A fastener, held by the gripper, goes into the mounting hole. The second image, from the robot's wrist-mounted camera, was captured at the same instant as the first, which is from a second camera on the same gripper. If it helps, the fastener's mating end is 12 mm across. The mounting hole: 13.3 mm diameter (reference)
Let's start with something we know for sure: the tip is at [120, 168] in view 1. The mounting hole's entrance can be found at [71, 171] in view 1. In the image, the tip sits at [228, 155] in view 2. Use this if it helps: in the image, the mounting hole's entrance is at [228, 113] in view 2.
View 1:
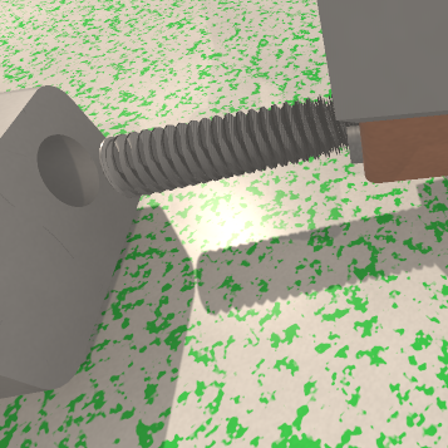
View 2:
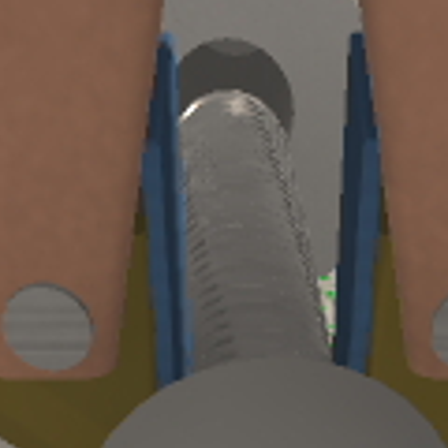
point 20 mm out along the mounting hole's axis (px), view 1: [180, 153]
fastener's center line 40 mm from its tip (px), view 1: [332, 125]
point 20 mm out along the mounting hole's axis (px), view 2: [224, 188]
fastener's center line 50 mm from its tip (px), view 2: [257, 417]
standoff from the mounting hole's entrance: 8.3 mm
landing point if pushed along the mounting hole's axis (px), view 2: [229, 126]
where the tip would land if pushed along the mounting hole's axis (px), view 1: [76, 175]

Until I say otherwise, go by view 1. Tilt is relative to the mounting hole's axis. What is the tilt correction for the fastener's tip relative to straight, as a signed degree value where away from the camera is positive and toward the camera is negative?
+2.5°

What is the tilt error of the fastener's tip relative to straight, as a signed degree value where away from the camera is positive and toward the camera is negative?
-2.5°

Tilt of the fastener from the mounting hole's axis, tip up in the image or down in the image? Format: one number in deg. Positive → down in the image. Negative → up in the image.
2.3

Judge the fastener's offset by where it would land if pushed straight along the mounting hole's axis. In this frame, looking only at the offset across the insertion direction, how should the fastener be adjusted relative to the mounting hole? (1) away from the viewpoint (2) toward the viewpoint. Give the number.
2

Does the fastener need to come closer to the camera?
Yes.

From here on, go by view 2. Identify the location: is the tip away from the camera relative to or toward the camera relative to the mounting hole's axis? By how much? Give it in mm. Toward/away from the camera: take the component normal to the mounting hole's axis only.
away, 1.2 mm

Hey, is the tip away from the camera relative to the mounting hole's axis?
yes

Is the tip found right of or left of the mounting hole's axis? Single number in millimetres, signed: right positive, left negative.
0.2
